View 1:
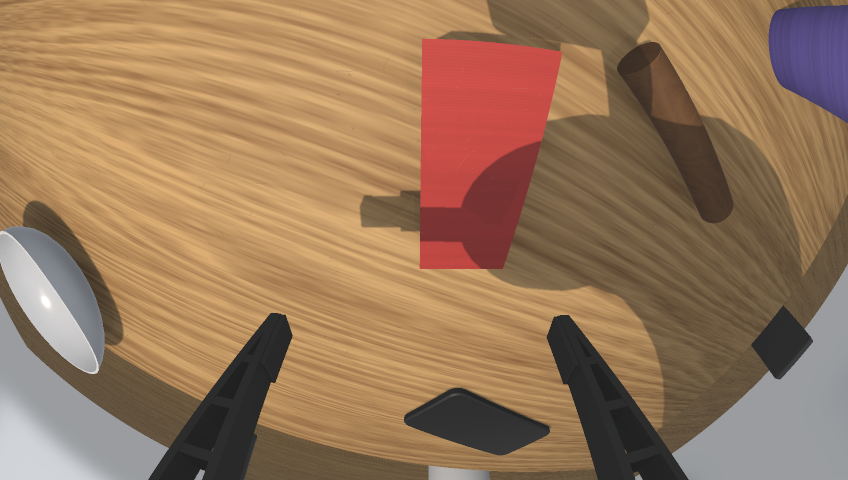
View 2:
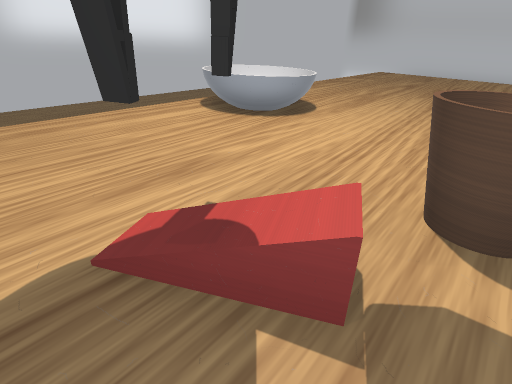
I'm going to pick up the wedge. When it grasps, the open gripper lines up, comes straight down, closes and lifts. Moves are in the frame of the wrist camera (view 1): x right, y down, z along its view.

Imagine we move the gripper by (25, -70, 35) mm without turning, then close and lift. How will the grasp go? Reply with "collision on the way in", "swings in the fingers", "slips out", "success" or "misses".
success
